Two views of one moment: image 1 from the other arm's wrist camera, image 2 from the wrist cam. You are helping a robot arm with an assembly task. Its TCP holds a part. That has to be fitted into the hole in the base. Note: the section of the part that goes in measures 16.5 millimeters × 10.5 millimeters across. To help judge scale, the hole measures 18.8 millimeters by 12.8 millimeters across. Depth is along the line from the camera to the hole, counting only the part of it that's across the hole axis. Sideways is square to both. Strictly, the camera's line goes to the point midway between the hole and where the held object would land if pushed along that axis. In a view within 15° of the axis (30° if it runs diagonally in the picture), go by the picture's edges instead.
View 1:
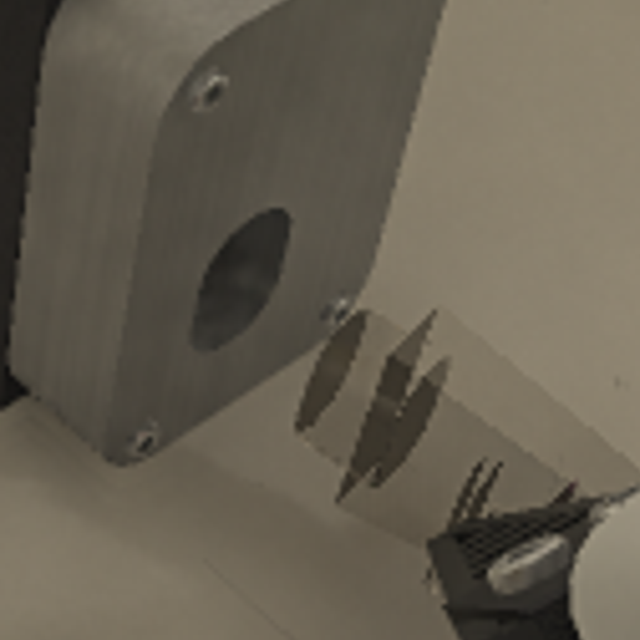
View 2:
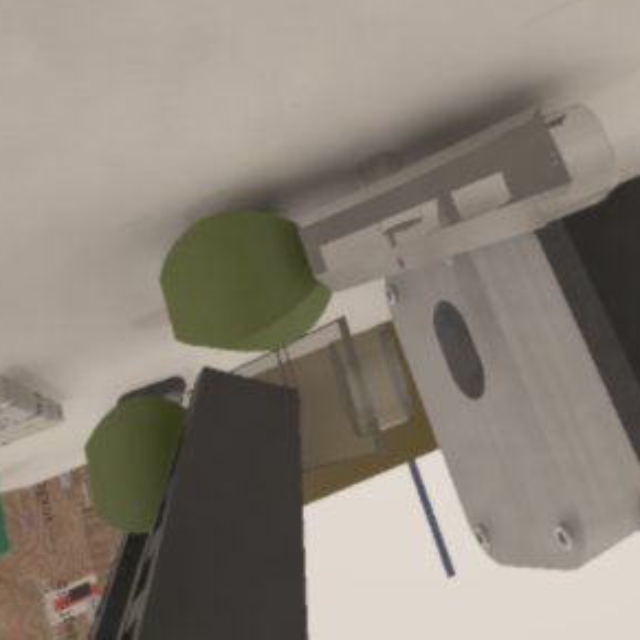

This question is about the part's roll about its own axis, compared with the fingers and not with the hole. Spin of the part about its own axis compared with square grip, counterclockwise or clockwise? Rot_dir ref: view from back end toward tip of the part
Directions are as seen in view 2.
Clockwise
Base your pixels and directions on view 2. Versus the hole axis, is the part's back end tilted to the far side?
Yes
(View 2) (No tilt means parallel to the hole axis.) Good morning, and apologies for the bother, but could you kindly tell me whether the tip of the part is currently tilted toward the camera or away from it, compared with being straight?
Toward
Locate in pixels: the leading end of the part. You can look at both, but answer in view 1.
(330,371)
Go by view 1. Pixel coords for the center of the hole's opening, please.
(240,281)
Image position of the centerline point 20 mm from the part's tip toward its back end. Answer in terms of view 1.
(503,483)
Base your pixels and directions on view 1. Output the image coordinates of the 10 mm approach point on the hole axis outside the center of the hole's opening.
(312,341)
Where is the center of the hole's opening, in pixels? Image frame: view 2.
(458,349)
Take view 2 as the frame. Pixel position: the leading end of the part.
(395,370)
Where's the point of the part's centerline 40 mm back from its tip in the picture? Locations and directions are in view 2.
(159,456)
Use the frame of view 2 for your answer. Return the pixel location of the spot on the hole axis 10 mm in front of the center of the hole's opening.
(412,367)
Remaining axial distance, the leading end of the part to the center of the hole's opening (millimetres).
13.7 mm
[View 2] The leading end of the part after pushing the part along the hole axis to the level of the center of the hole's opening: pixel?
(459,345)
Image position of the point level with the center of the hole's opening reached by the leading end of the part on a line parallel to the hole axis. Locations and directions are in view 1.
(233,289)
